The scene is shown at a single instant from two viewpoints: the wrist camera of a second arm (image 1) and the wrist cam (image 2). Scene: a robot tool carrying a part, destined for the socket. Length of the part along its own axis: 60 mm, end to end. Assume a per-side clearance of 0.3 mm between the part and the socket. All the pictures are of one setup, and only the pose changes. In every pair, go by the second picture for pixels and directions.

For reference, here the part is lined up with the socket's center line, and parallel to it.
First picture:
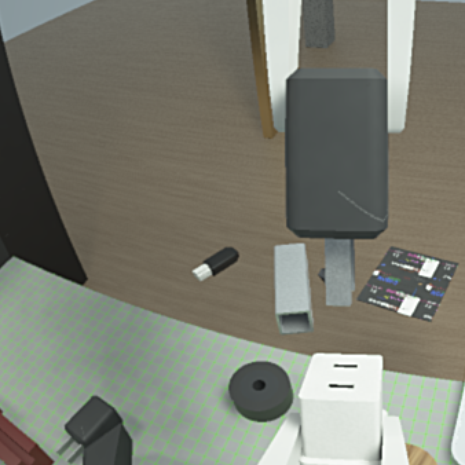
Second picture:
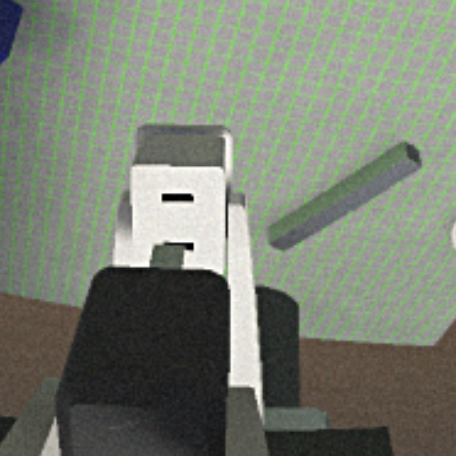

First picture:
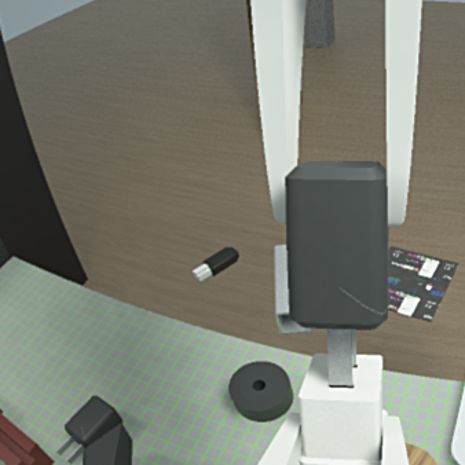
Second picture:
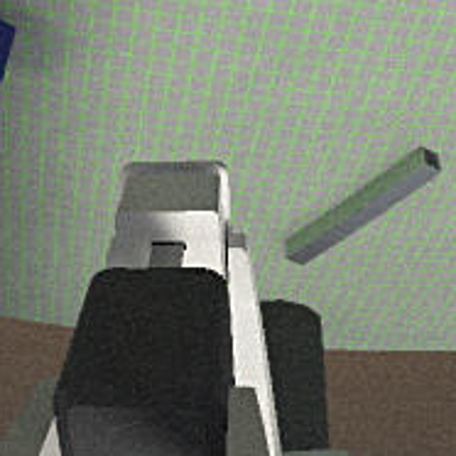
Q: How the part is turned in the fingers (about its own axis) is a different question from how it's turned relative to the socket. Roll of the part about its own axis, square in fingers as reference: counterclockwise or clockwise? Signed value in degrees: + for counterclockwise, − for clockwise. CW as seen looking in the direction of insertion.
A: +3
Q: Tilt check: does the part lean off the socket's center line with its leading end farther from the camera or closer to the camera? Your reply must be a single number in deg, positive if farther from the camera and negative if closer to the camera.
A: 0
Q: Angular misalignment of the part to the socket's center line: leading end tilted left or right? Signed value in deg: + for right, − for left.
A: 0
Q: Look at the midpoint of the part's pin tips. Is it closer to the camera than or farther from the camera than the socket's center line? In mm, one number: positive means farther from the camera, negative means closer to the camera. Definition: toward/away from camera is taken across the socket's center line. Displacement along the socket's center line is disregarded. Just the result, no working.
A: 0.0
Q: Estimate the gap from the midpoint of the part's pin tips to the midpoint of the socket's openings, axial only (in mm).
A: 0.3

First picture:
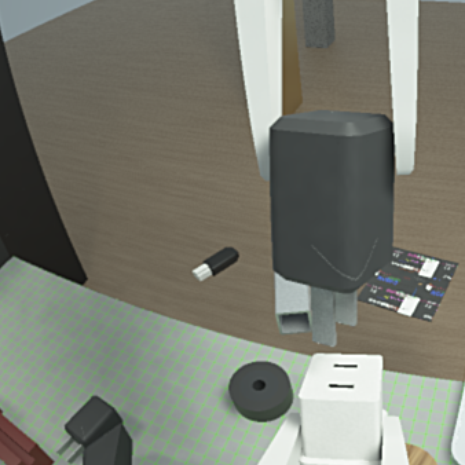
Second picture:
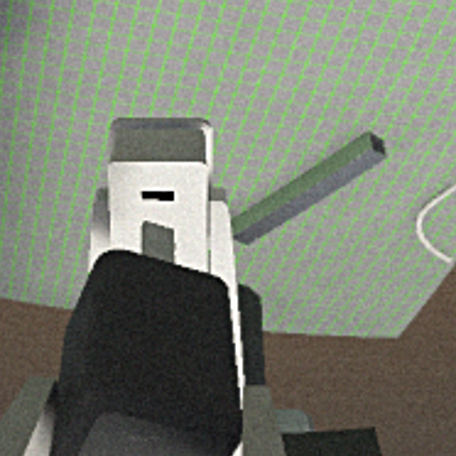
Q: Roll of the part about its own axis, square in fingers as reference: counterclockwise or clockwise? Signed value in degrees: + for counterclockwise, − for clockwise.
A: -22
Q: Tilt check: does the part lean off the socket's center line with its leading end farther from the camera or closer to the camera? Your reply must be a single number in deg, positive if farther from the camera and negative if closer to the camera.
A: -7
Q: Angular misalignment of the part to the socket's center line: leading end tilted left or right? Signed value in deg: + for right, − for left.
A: -2
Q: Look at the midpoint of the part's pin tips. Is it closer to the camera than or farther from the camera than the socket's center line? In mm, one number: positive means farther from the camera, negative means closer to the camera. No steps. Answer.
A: 0.0
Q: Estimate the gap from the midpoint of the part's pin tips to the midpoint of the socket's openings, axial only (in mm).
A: 13.3

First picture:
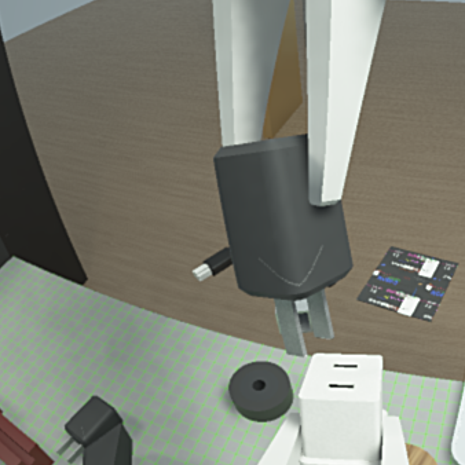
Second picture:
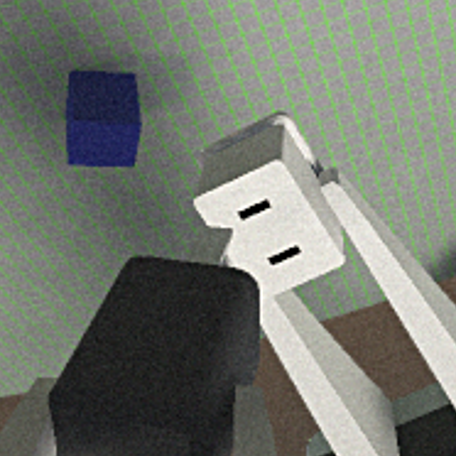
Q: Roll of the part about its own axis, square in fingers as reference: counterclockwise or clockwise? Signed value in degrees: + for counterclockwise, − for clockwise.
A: +1
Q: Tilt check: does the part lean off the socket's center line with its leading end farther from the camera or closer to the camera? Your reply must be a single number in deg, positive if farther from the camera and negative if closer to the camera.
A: -6
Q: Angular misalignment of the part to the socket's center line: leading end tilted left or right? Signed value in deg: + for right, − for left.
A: +8
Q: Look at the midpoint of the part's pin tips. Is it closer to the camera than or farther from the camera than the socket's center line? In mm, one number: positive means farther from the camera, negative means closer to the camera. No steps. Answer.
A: +2.4
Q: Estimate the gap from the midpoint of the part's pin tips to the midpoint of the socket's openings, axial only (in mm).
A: 7.2

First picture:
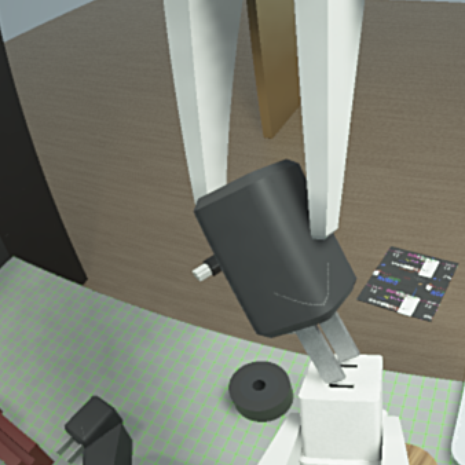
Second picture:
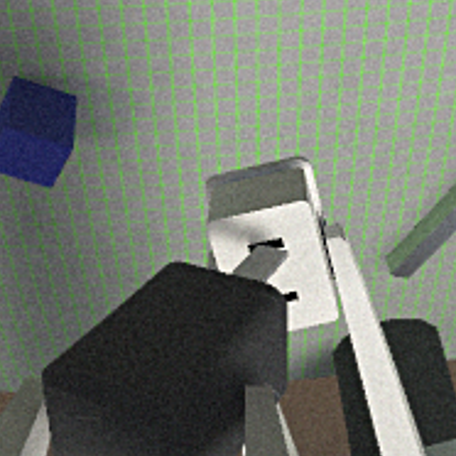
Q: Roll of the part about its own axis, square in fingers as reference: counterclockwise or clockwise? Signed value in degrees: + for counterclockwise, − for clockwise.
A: +2
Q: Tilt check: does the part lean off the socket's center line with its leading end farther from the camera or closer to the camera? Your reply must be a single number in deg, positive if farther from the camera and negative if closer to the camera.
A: -5
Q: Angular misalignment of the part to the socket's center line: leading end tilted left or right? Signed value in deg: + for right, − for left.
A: +26
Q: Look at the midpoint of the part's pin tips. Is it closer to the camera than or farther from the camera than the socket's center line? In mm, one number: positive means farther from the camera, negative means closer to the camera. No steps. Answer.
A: -0.2
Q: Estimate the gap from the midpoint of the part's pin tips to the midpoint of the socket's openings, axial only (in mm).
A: 2.0

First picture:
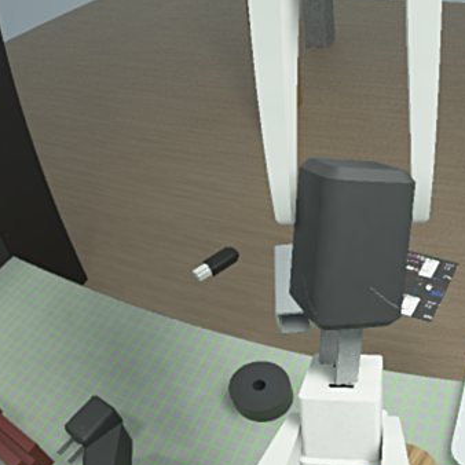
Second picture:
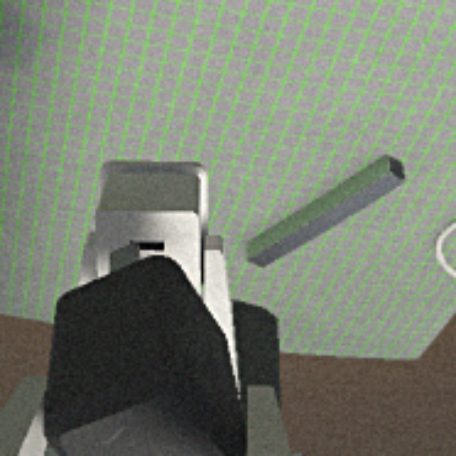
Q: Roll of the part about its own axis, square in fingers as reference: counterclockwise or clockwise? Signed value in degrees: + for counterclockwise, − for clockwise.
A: +27
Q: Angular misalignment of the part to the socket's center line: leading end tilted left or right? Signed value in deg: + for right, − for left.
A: -6
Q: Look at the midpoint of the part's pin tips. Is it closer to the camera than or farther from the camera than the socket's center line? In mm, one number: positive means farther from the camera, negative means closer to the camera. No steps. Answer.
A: 0.0
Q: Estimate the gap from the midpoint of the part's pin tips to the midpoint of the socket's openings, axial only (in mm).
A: 0.7
